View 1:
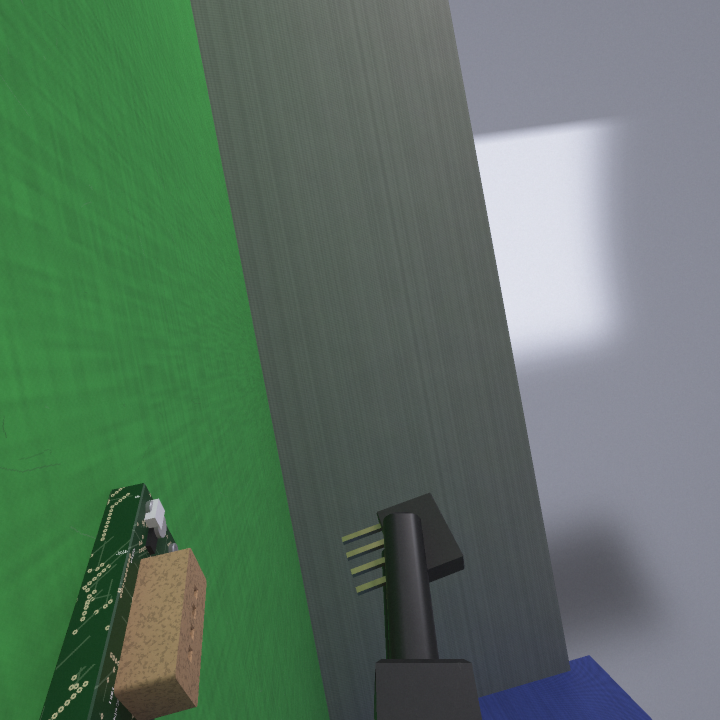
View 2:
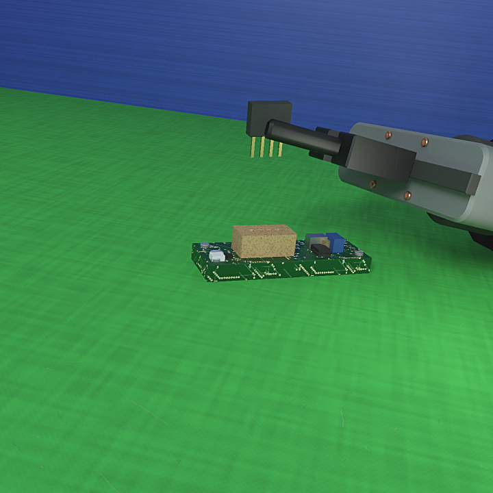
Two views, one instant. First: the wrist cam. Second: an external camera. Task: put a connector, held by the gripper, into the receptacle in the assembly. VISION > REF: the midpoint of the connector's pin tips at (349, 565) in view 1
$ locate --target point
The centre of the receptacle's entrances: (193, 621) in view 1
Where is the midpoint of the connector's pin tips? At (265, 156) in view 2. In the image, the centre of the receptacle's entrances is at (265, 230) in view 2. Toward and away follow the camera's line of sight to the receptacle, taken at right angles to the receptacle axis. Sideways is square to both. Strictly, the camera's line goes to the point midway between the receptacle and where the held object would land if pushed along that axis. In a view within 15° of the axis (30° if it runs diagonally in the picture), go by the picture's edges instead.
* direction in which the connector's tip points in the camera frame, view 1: [-0.95, 0.30, -0.12]
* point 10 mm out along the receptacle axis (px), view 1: (233, 611)
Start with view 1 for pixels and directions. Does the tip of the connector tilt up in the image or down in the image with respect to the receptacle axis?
down
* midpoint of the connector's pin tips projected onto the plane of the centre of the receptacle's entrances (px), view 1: (194, 603)
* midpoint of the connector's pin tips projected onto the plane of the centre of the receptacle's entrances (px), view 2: (257, 230)
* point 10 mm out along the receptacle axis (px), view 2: (267, 212)
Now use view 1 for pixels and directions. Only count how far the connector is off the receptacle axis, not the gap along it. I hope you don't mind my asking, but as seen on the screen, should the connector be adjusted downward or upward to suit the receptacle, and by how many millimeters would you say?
Downward, 4 mm
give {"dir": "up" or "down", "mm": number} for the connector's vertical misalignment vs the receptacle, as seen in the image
{"dir": "up", "mm": 4}
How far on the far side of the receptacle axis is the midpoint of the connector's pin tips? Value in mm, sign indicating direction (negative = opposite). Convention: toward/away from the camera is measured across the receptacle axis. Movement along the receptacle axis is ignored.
2
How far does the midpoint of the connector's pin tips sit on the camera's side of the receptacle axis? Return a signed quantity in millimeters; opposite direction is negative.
-2
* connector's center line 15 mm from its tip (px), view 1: (401, 545)
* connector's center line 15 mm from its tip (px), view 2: (268, 128)
